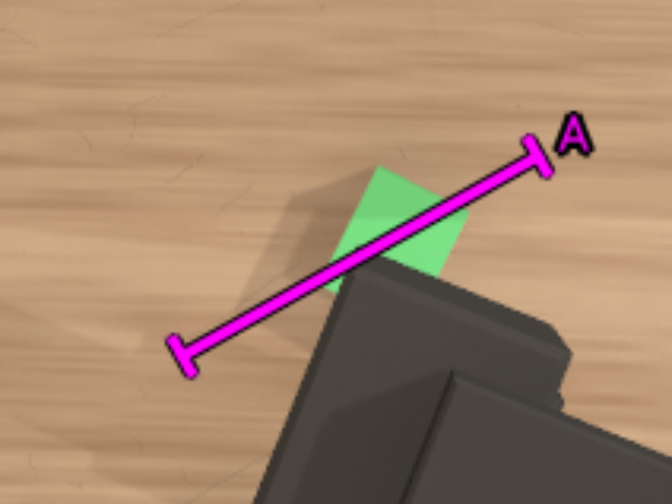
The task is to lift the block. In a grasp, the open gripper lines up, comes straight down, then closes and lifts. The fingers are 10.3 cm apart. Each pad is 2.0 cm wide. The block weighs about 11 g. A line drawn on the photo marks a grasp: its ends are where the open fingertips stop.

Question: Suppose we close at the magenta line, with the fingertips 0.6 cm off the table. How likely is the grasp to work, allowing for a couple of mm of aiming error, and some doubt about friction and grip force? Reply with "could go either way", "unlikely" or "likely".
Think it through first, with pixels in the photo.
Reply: Open fingertips: (182, 356) and (537, 156)
Way in: clear.
The fingers overlap it by 0.8 cm from their tips.
Width at the pads: 4.0 cm
Once gripped, the pads press on it head-on.
Weight: about 11 g
Center of mass: (394, 246), 0.2 cm horizontally from the middle of where it's gripped
The pads can hold that.
Answer: likely
